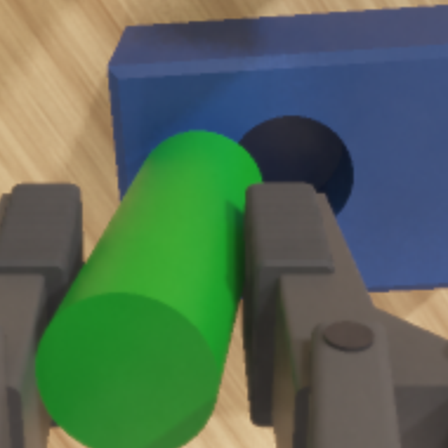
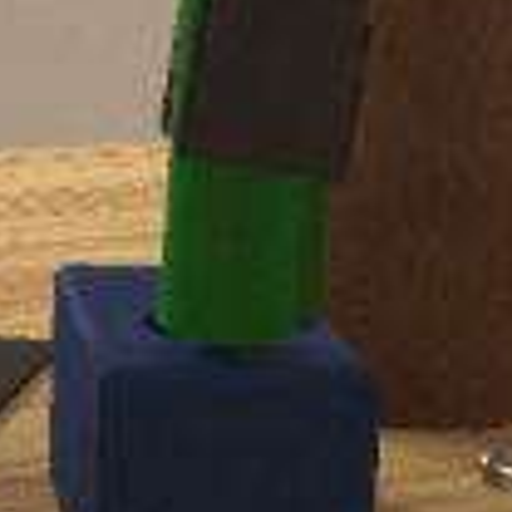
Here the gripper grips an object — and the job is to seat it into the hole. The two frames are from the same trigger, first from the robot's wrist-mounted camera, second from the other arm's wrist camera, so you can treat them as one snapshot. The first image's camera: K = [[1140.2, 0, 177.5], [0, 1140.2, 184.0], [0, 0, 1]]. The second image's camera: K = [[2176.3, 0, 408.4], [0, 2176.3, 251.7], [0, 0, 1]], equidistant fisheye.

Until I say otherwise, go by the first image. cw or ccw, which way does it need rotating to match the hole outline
ccw
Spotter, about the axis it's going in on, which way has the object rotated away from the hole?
Clockwise
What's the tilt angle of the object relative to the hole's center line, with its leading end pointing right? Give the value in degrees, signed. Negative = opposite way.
+6
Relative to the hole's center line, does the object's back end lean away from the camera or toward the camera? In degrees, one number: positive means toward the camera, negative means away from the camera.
0
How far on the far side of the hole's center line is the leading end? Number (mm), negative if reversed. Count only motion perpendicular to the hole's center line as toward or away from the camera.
+1
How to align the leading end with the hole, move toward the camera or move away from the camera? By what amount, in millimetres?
toward, 1 mm
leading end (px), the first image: [200, 191]
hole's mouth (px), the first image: [290, 176]
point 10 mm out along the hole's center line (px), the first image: [294, 198]
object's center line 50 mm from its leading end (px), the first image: [138, 348]
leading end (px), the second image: [225, 324]
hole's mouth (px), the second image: [206, 326]
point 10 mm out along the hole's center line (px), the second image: [209, 256]
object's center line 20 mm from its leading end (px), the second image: [236, 180]
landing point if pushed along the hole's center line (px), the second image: [224, 347]
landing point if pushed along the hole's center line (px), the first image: [200, 184]
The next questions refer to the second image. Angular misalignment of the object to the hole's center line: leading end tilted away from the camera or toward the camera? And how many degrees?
away, 6°
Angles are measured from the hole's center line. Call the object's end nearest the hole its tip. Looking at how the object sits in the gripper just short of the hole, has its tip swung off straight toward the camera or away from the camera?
Its tip has swung 6° away from the camera.
